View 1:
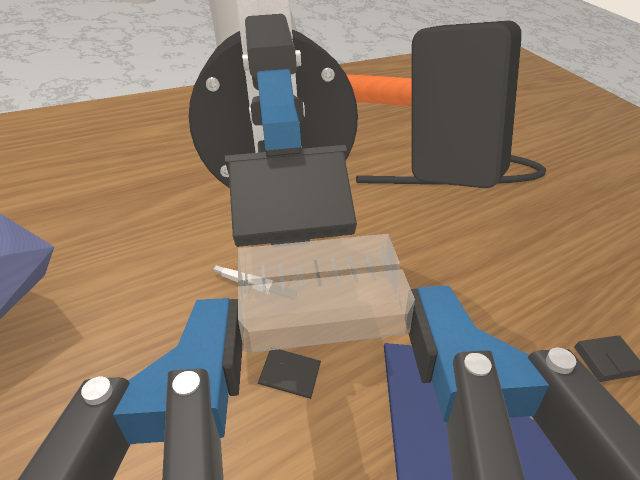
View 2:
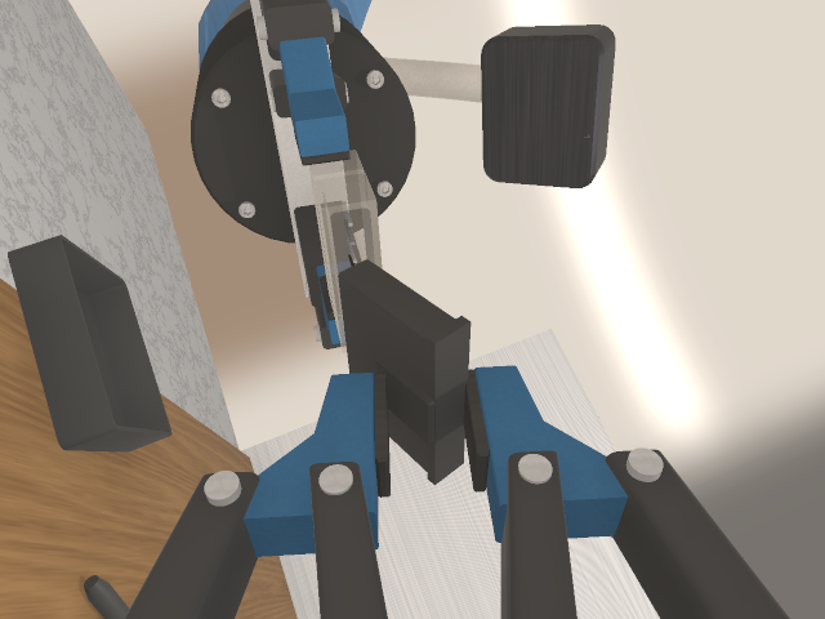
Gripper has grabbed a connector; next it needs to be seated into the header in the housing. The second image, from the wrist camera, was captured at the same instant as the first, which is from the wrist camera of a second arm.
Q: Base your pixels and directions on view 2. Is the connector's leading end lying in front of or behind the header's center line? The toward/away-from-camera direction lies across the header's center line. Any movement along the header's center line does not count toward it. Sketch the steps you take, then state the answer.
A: View 2: leading end at [359, 336], header at [358, 283]
View 1: leading end at [295, 235], header at [314, 257]
Let g be the gap along the axis, d the offset away from view 2's camera, and s the offset to the right in view 2
s ≈ -2.6 mm
In view 2 it looks 9.6 mm out along the axis: 0.6 g + 0.8 d + 0.01 s = 9.6
In view 1 it looks -3.8 mm across the axis (right is positive): -0.97 d + 0.25 s = -3.8
Solving: g = 11.7 mm, d = 3.2 mm
=> behind
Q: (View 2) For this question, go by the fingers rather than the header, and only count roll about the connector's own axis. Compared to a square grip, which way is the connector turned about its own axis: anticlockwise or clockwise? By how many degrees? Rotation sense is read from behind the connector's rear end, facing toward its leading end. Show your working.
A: Across its leading end, its midline runs from [345, 344] to [373, 328]
Square in the fingers, that would run from [345, 344] to [373, 328]
So it's rolled about 0°
=> 0°
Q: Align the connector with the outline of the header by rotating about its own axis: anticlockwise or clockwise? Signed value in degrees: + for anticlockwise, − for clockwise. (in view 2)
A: 1
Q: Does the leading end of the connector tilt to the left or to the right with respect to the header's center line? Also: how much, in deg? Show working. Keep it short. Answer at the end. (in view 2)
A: Leading end at [359, 336]
20 mm back along its center line: [431, 394]
If it were straight, that would be at [381, 415]
The difference has a component of 53.9 px to the right
At about 6.05 px/mm, that's 53.9 / 6.05 = 8.9 mm
Its rear end leans asin(8.9 / 20) = 26° that way, so its leading end points to the left
=> 26° left
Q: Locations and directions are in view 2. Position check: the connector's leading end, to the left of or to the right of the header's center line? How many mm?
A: 2.6 mm left
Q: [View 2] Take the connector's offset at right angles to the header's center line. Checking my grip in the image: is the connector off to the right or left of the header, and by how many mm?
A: Left, 2.6 mm
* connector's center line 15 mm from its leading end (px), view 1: [289, 187]
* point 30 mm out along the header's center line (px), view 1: [301, 190]
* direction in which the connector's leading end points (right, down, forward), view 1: [0.13, 0.90, -0.41]
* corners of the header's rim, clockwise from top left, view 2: [329, 213], [369, 207], [382, 340], [348, 347]
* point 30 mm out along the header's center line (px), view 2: [390, 389]
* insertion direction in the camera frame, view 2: [-0.24, -0.61, 0.75]
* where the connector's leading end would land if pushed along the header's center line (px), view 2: [349, 298]
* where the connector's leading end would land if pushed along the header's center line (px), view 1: [300, 265]
